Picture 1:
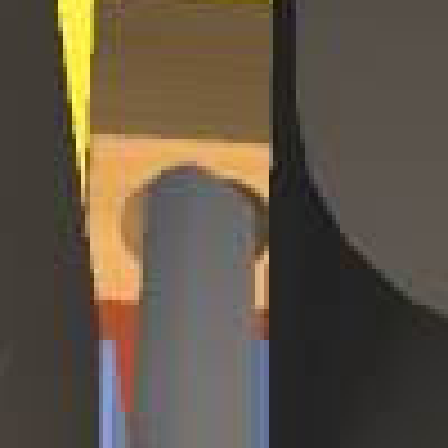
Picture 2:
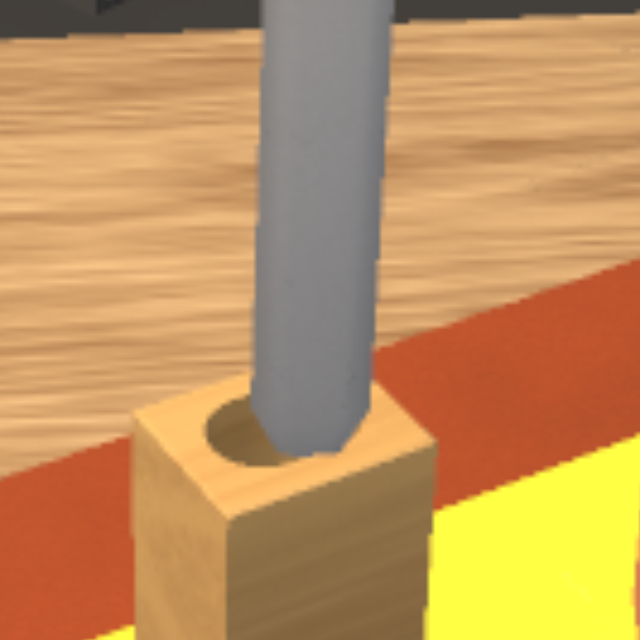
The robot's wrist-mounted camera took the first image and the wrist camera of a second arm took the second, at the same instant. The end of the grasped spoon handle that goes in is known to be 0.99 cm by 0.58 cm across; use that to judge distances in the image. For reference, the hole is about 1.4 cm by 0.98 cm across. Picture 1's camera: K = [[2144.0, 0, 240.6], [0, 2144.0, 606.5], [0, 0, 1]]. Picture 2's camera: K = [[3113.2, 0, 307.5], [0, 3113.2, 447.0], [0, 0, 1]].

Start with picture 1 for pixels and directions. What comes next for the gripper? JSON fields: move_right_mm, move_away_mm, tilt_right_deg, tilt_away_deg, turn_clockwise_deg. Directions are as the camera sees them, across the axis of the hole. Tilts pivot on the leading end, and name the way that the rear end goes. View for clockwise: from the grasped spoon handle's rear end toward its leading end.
{"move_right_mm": -0.7, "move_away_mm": 4.1, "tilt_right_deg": 2, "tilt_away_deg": -2, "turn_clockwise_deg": -26}
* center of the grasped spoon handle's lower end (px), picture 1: [201, 187]
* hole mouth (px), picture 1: [196, 226]
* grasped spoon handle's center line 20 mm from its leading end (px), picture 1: [198, 296]
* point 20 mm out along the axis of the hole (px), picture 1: [202, 329]
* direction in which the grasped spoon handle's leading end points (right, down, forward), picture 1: [0.00, -0.60, 0.80]
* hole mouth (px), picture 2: [284, 423]
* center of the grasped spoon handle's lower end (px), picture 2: [308, 443]
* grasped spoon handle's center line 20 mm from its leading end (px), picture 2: [318, 238]
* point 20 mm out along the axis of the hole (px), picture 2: [289, 227]
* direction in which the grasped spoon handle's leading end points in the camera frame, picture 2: [-0.04, 0.81, 0.58]
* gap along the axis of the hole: 0.7 mm
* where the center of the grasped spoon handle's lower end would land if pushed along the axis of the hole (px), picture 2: [308, 450]
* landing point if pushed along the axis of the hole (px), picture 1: [201, 184]
